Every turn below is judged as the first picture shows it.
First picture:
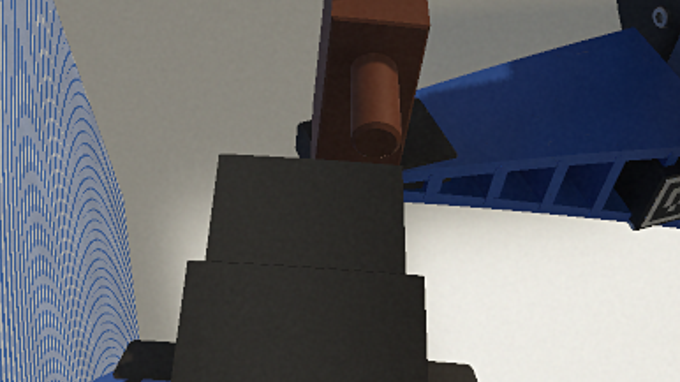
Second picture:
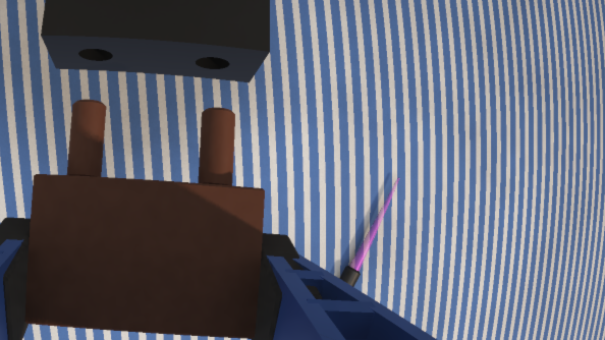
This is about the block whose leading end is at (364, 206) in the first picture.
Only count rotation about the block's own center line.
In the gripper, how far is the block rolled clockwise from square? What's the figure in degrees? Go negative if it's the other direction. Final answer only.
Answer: 0.3
